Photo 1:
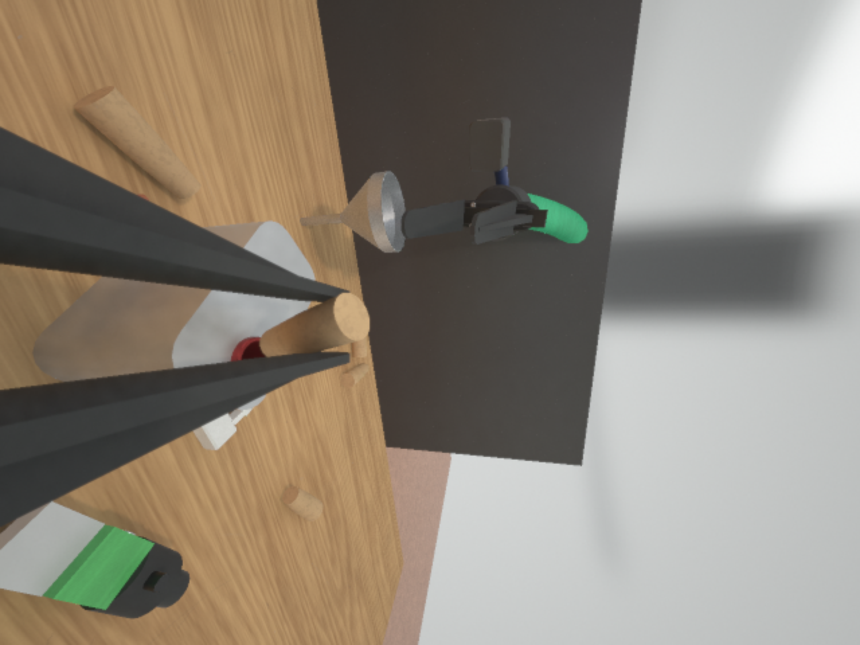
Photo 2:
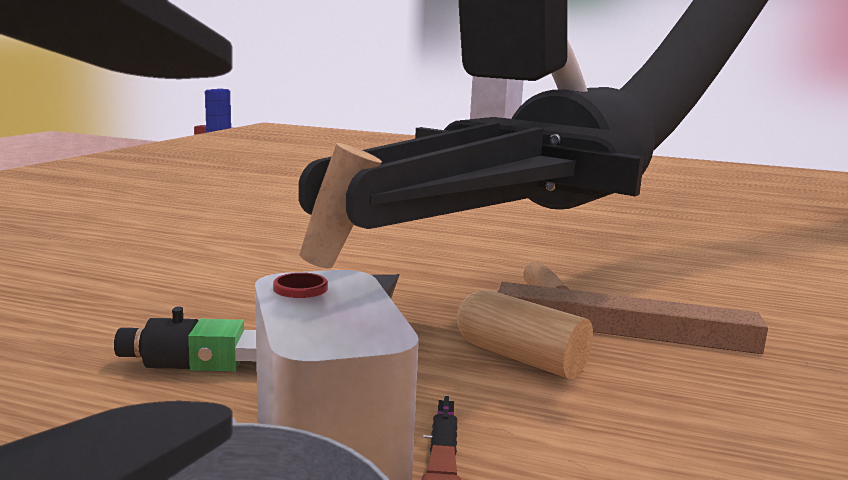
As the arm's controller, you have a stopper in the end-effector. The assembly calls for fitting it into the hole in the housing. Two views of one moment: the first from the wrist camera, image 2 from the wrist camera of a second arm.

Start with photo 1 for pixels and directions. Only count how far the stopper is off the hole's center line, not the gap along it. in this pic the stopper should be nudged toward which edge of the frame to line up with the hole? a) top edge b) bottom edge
b

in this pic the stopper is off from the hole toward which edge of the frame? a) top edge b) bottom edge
a

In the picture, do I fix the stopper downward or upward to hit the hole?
Fix it downward in the picture.

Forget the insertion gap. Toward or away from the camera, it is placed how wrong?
Too much toward the camera

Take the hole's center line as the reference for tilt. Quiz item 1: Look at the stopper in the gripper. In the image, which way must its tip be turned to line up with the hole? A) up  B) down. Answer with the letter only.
A

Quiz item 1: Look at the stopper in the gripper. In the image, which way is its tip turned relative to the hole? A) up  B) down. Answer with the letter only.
B

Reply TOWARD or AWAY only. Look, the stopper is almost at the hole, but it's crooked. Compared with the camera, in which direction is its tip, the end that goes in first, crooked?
AWAY
